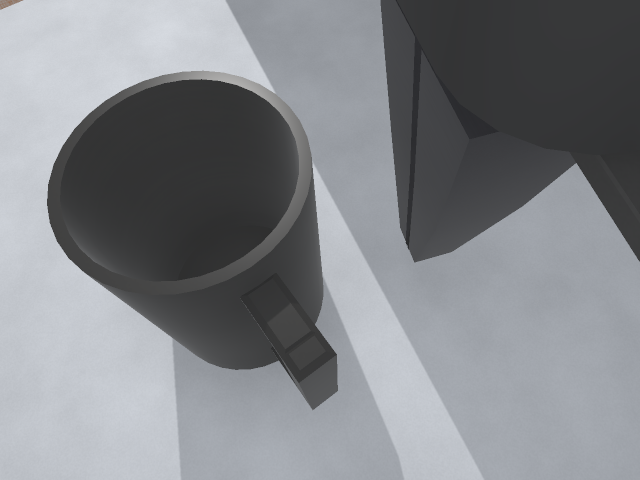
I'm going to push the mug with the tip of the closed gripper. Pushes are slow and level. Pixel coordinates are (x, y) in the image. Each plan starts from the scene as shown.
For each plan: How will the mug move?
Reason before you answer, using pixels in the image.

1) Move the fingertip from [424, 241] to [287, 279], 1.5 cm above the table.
Center of mass: [234, 265]
The line of the push goes through the center of mass.
That leaves almost no lever to turn it.
Answer: It slides along with almost no turn.

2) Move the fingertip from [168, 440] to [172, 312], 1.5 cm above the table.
Center of mass: [234, 265]
Looking along the push, its line passes 3.3 cm left of the center of mass.
Pushing on the left turns it clockwise.
Answer: It slides, and turns clockwise by about 45° (seen from above).
